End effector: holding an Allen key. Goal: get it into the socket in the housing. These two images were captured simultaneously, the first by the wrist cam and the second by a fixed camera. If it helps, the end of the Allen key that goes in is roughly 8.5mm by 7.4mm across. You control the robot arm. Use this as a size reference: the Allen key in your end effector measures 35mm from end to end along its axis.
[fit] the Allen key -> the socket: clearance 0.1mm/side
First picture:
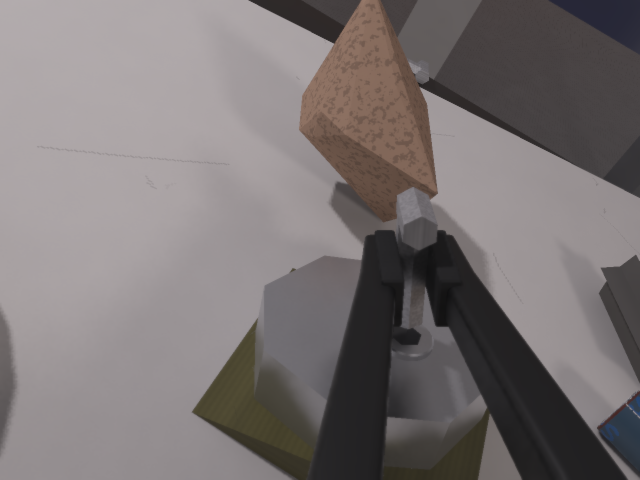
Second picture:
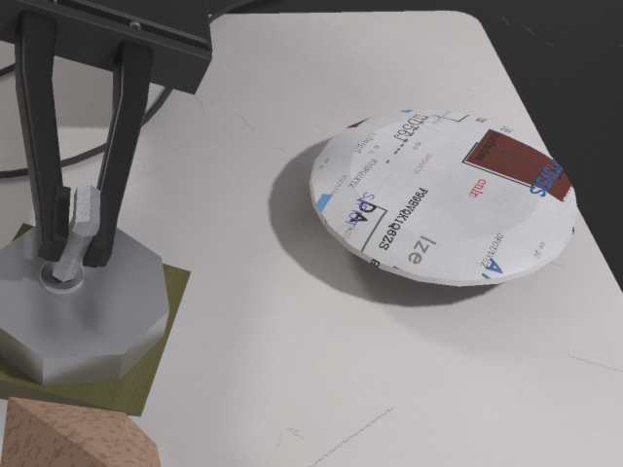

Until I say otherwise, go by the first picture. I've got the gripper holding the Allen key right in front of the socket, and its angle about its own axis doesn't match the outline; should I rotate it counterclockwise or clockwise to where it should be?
Rotate it 19° clockwise.
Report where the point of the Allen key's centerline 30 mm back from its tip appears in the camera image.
(414, 215)
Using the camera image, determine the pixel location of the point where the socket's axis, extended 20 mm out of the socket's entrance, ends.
(426, 271)
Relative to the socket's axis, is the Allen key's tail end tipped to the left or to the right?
Left
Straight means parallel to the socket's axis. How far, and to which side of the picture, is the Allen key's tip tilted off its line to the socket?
12° to the right
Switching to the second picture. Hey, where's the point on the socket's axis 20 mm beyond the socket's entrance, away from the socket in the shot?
(64, 235)
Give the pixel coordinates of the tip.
(63, 272)
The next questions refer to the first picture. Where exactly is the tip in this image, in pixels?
(406, 320)
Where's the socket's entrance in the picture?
(405, 334)
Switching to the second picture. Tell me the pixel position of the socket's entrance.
(62, 273)
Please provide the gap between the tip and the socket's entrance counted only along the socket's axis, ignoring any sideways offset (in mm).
2.9 mm
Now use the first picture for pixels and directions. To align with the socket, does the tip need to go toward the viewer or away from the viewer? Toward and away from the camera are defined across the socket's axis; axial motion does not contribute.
Toward
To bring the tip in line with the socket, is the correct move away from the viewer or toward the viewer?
Toward
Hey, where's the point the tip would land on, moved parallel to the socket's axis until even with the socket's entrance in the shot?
(403, 329)
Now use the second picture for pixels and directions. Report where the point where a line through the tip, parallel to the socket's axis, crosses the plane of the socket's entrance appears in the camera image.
(63, 277)
